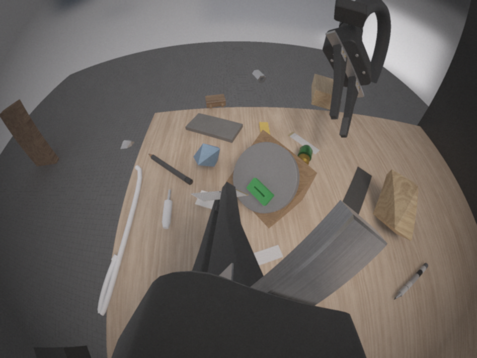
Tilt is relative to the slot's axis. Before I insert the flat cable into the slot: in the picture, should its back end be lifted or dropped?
Lifted

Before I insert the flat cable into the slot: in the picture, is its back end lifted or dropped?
Dropped

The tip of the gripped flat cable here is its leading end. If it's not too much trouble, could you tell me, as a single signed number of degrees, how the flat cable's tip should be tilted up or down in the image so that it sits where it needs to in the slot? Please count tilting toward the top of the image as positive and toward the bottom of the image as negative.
-4°

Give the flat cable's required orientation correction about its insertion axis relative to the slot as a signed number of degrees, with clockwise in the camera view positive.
21°

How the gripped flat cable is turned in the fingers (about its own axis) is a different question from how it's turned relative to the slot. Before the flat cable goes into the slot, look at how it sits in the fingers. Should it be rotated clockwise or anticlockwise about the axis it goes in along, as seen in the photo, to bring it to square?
It should be rotated clockwise.

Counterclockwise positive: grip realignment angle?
-21°

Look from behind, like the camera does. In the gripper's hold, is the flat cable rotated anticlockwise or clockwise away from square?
It's rotated anticlockwise by 21 degrees.

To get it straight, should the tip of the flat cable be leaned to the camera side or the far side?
Lean it 3° to the far side.

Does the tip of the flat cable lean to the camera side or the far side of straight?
It leans to the camera side, by 3°.

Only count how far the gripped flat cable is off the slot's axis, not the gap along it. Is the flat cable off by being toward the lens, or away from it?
Away from the lens, 3.0 mm.
